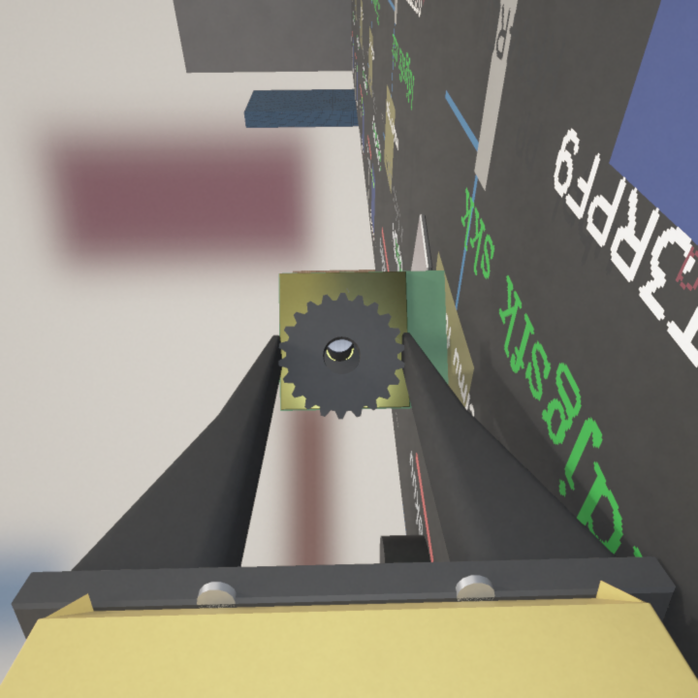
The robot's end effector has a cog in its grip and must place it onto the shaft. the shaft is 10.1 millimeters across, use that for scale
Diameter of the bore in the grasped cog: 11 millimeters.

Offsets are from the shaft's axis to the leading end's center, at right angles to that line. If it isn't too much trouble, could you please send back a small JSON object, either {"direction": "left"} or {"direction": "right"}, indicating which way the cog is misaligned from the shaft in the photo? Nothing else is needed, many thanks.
{"direction": "right"}
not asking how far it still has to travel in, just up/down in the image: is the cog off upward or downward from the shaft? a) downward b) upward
a
